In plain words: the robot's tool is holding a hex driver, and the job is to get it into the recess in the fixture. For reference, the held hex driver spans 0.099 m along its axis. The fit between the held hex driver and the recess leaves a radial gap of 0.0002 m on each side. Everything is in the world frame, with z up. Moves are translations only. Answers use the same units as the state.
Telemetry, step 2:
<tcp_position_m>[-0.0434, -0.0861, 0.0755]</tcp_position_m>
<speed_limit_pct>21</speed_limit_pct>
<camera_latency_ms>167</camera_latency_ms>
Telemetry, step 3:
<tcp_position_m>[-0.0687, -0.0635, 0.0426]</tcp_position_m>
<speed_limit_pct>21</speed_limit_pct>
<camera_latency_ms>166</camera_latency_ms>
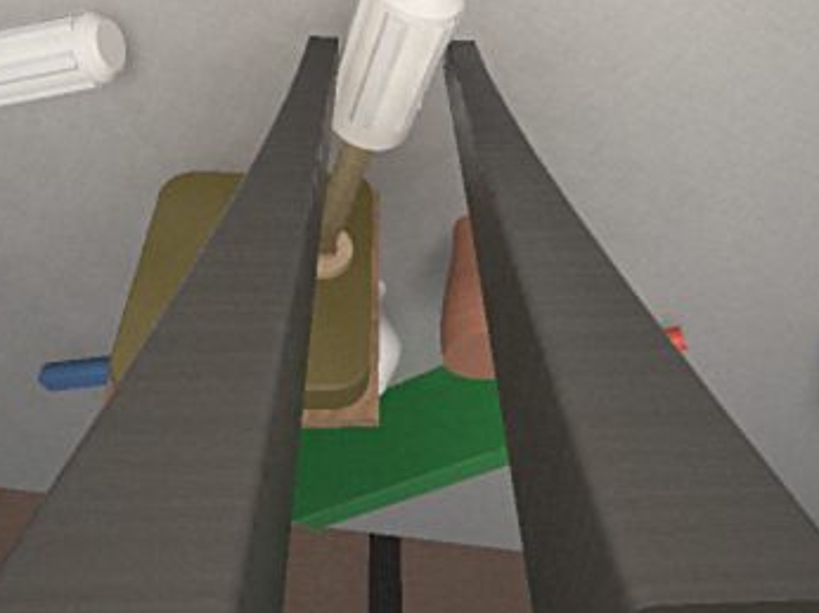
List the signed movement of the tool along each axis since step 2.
[-0.0253, 0.0226, -0.0329]
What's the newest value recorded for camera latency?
166 ms
